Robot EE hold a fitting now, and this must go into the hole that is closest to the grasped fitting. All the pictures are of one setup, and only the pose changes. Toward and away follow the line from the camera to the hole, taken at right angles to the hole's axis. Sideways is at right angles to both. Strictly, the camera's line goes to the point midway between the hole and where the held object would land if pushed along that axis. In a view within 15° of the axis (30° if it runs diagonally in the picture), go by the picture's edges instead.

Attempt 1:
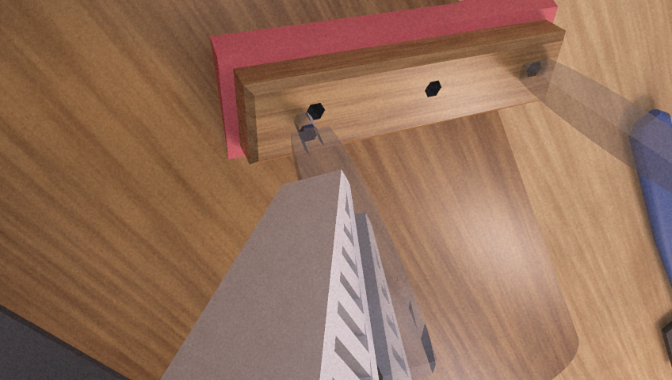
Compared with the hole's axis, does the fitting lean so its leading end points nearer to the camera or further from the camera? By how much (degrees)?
Nearer, 3°

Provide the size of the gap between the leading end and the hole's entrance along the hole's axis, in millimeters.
0.5 mm

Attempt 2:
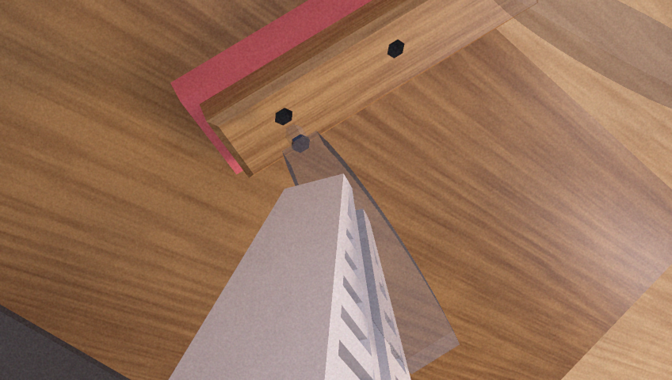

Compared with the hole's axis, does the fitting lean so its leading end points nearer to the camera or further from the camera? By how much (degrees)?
0°

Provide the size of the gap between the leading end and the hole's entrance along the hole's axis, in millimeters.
6.4 mm

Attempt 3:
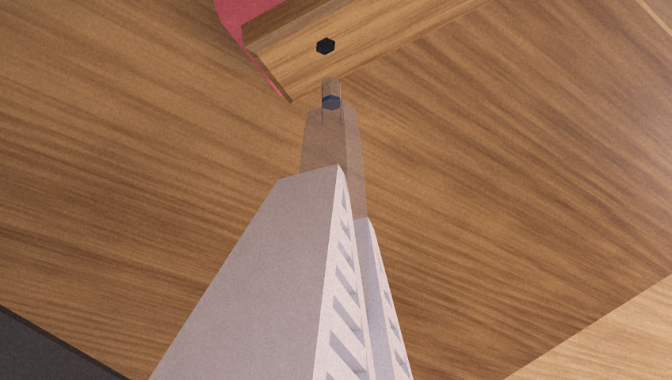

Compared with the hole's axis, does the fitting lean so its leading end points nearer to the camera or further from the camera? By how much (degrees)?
Nearer, 10°

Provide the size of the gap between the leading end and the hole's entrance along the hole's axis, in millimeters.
11.6 mm

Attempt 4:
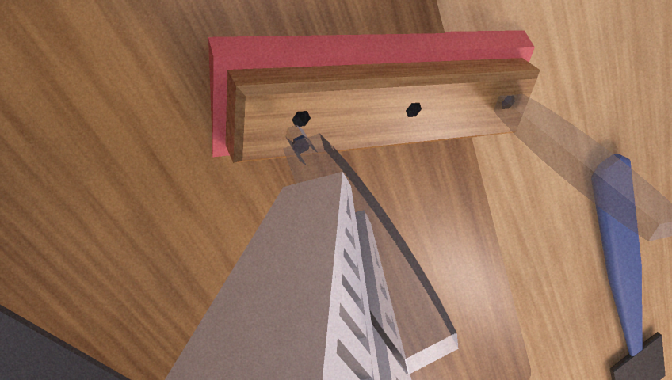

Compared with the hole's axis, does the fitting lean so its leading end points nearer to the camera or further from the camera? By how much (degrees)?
0°

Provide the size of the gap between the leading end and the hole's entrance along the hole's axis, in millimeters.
5.0 mm

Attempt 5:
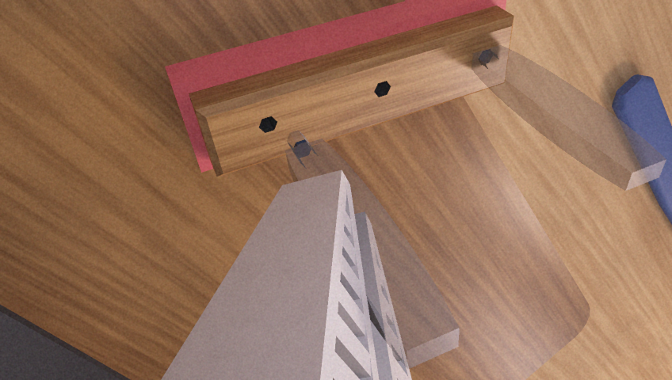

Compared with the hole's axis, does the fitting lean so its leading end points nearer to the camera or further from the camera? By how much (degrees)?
Further, 2°

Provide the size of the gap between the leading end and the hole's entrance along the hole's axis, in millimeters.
10.3 mm
